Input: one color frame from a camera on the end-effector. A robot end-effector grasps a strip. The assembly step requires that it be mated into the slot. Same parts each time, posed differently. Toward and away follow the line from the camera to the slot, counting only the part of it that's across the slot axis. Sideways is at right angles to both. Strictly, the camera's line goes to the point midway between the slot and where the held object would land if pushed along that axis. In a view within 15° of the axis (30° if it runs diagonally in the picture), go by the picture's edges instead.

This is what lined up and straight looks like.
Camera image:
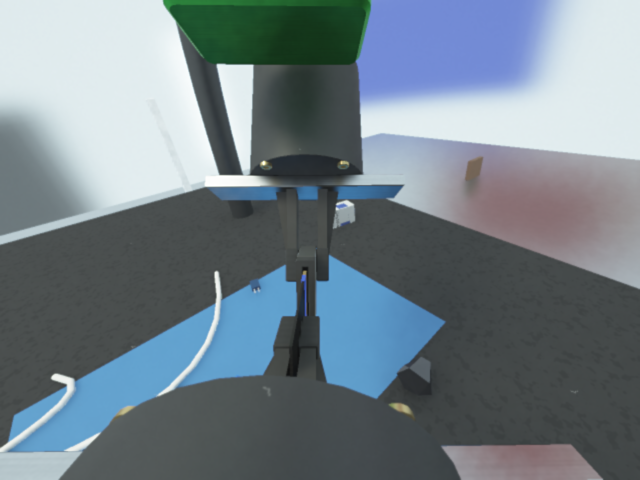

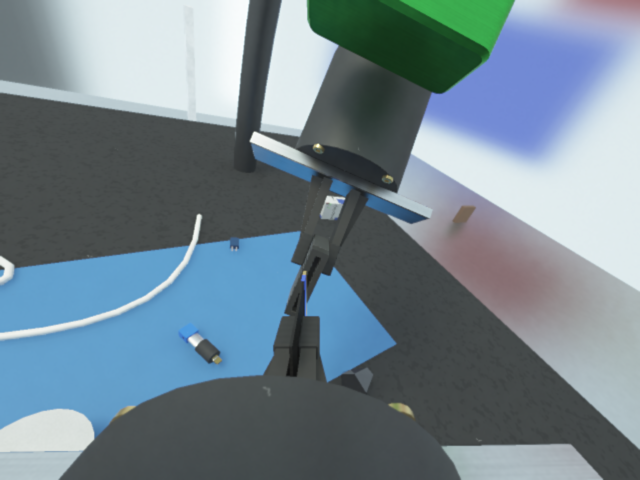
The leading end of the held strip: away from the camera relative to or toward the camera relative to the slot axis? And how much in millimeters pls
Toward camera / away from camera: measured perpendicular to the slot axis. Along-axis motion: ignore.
3.4 mm away

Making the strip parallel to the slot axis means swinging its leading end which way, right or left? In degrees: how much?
0 degrees

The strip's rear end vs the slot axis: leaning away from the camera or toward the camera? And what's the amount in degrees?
3 degrees toward
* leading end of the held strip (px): [305, 302]
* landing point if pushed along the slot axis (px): [306, 292]

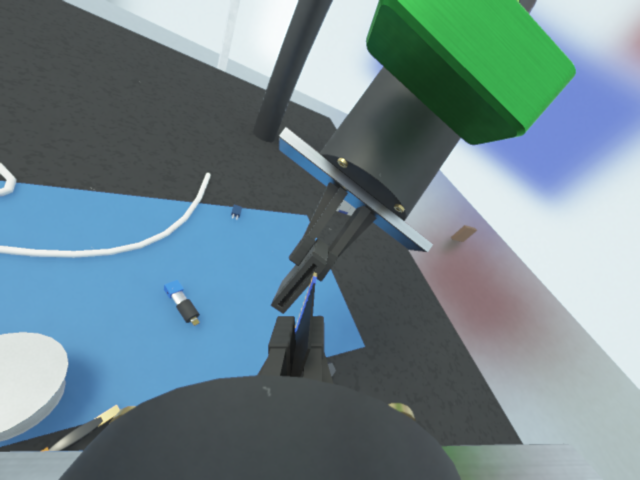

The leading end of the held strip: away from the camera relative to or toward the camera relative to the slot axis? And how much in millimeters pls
2.4 mm toward

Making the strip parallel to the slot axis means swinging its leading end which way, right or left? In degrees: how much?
3 degrees right

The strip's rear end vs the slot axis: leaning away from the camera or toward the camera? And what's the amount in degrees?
8 degrees toward
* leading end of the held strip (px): [305, 302]
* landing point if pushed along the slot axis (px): [309, 285]

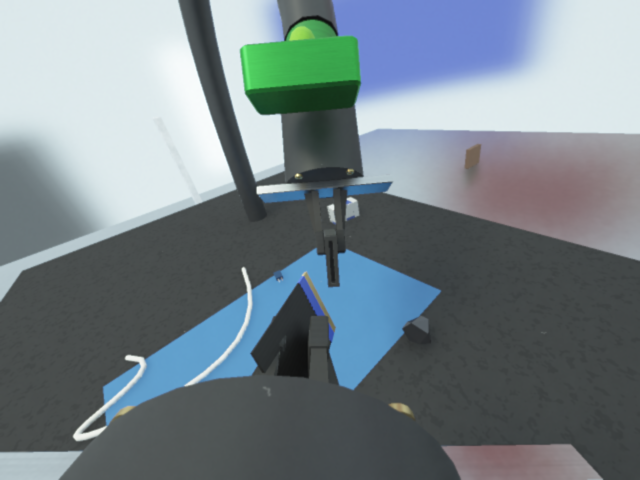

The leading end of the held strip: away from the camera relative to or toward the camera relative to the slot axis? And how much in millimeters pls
4.8 mm toward

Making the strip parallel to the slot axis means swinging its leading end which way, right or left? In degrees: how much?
12 degrees left

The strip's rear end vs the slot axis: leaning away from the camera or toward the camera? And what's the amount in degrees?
2 degrees away
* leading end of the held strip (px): [320, 300]
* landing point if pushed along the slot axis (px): [321, 256]

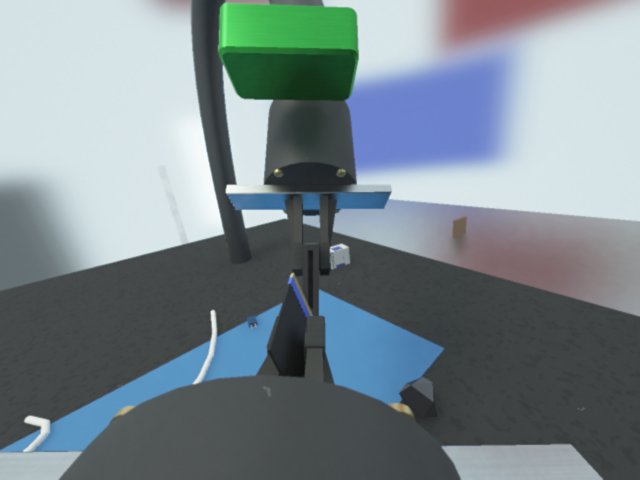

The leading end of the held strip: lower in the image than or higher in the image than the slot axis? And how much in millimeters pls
6.4 mm lower

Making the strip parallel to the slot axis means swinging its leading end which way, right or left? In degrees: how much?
1 degree left

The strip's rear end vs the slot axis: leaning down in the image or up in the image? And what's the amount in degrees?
13 degrees down
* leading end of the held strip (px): [305, 302]
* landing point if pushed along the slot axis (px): [307, 293]

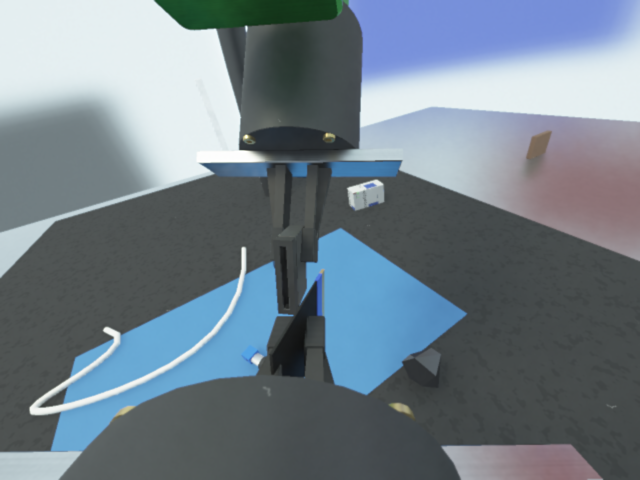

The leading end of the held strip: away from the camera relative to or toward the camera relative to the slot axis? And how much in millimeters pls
0.0 mm

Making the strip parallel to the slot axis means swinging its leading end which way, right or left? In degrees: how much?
5 degrees left

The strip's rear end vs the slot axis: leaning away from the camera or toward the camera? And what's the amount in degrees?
2 degrees away
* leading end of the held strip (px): [323, 299]
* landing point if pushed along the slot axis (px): [323, 297]

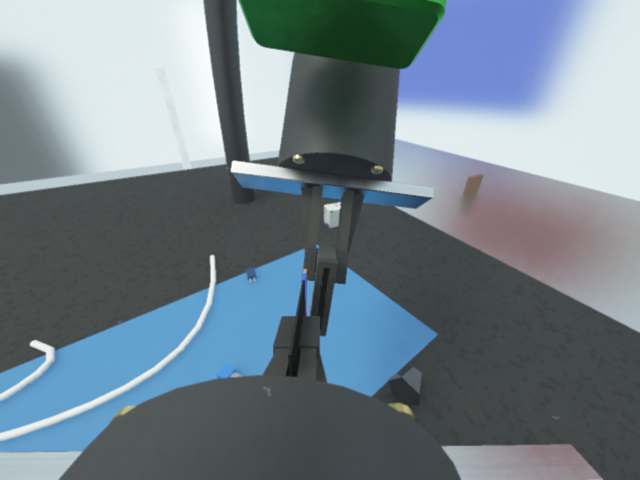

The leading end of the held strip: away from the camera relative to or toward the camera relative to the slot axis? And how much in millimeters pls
0.5 mm toward

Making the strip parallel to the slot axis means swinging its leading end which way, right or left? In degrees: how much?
0 degrees

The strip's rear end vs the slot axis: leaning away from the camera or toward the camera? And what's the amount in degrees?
3 degrees away
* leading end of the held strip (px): [305, 299]
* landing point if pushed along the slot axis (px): [305, 298]

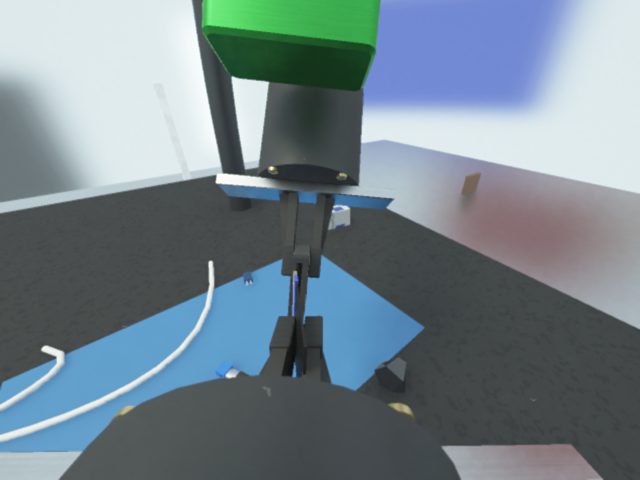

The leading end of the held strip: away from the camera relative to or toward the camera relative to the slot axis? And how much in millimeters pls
3.6 mm toward

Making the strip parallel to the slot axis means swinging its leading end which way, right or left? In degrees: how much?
9 degrees right
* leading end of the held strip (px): [294, 301]
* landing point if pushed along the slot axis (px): [298, 284]
